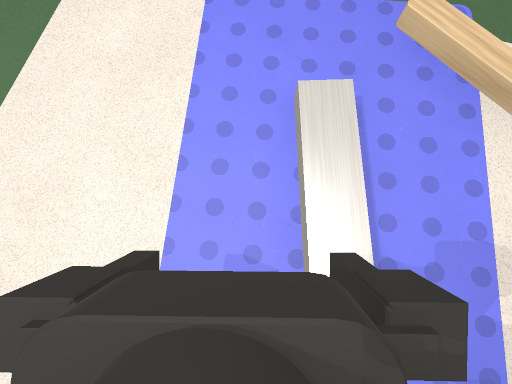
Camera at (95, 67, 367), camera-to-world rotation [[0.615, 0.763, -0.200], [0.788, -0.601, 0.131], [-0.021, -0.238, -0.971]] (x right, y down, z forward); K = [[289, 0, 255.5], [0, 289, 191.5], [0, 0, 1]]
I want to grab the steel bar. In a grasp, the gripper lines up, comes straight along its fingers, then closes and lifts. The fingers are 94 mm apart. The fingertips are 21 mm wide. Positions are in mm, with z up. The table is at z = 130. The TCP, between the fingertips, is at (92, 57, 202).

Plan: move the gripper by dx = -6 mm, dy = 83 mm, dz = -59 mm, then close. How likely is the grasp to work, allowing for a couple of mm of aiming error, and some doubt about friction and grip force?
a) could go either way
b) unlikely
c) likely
a
